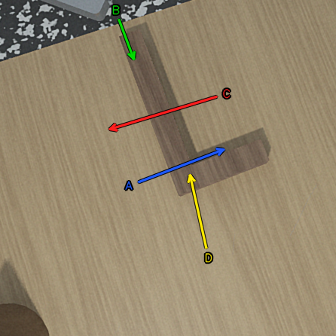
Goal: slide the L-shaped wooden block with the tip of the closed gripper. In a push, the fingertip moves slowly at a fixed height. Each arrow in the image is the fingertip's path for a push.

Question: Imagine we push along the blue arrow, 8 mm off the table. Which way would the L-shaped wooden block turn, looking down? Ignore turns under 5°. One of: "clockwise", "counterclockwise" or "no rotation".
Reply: counterclockwise

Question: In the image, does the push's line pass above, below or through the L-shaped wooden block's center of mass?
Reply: Below it

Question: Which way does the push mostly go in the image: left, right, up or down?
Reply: right

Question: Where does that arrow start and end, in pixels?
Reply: From [138, 182] to [223, 149]
